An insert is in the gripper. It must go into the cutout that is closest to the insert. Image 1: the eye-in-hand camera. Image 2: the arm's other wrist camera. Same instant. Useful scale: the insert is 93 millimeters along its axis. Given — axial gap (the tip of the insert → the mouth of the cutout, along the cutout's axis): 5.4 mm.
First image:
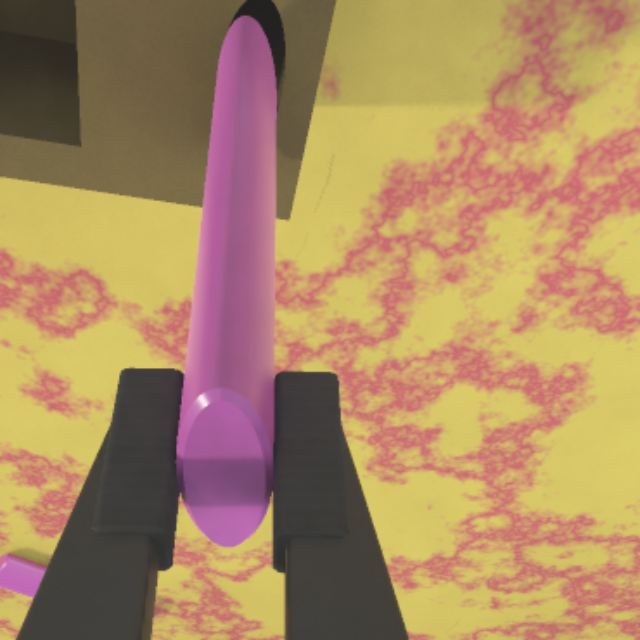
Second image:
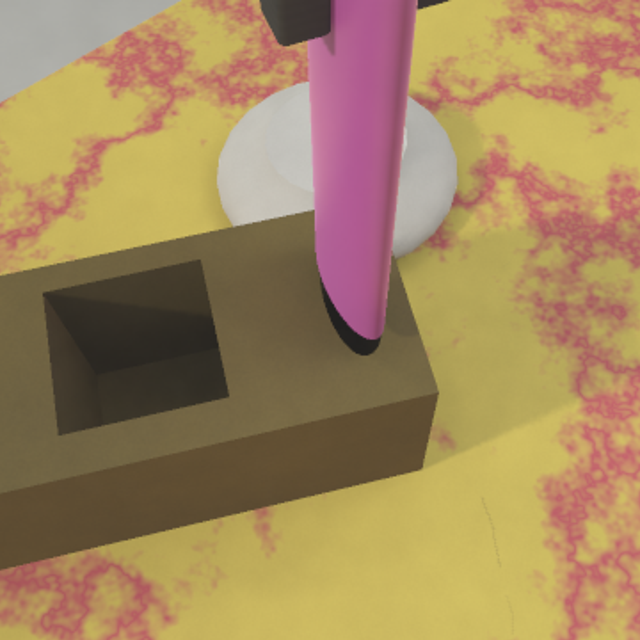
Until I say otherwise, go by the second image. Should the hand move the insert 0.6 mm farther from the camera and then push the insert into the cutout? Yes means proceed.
No. Roll the insert 8° clockwise, as seen from its rear end. Then make that move, and guide it straight in.

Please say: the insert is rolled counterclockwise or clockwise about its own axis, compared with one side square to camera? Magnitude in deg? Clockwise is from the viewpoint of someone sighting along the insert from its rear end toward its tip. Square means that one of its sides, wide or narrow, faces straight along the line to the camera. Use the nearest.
23° counterclockwise
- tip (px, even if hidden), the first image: [246, 100]
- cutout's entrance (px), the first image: [249, 84]
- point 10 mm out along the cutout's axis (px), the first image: [247, 110]
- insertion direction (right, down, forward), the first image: [0.03, -0.77, 0.64]
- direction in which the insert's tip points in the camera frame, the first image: [0.00, -0.77, 0.64]
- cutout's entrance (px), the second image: [350, 295]
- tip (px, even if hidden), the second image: [349, 285]
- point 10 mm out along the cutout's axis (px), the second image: [349, 272]
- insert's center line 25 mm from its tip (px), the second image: [351, 219]
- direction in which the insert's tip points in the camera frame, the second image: [0.00, 0.41, 0.91]
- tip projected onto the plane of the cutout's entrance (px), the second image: [349, 297]
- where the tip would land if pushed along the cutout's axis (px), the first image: [247, 87]
